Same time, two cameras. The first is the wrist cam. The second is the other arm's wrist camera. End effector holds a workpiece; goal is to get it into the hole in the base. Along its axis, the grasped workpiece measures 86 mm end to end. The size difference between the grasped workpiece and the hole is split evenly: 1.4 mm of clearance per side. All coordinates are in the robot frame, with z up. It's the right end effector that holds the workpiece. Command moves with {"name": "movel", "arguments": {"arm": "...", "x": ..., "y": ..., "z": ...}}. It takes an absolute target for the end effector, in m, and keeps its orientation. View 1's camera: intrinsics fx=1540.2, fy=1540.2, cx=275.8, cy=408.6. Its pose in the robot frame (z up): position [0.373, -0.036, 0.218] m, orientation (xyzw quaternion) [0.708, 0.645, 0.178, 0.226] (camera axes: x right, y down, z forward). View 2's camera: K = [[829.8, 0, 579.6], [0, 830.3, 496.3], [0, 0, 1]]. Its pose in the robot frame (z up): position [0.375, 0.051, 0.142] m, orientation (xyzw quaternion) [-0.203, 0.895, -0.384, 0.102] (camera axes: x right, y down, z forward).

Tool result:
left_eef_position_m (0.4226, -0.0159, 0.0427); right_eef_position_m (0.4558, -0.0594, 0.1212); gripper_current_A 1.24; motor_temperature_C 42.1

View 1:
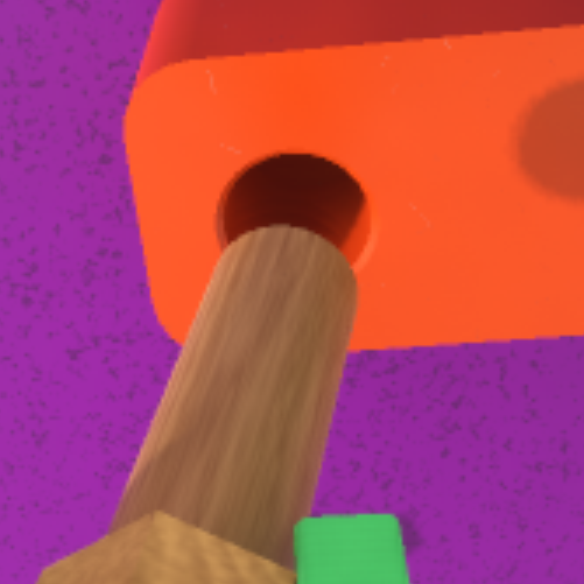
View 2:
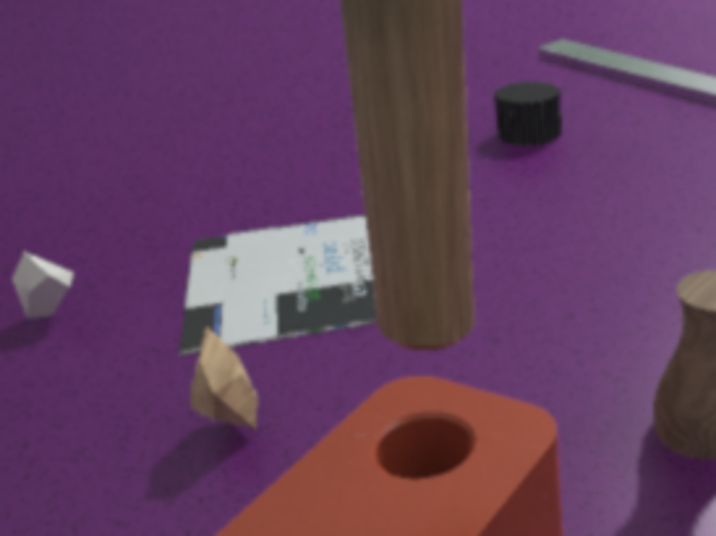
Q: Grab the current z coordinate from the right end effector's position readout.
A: 0.1212
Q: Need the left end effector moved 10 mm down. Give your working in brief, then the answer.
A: Now at (0.4226, -0.0159, 0.0427)
Move by (0.0000, 0.0000, -0.0100)
x: 0.4226 + 0.0000 = 0.4226
y: -0.0159 + 0.0000 = -0.0159
z: 0.0427 - 0.0100 = 0.0327
Answer: {"name": "movel", "arguments": {"arm": "left", "x": 0.4226, "y": -0.0159, "z": 0.0327}}
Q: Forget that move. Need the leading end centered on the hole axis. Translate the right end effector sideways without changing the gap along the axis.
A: {"name": "movel", "arguments": {"arm": "right", "x": 0.4620, "y": -0.0598, "z": 0.1212}}
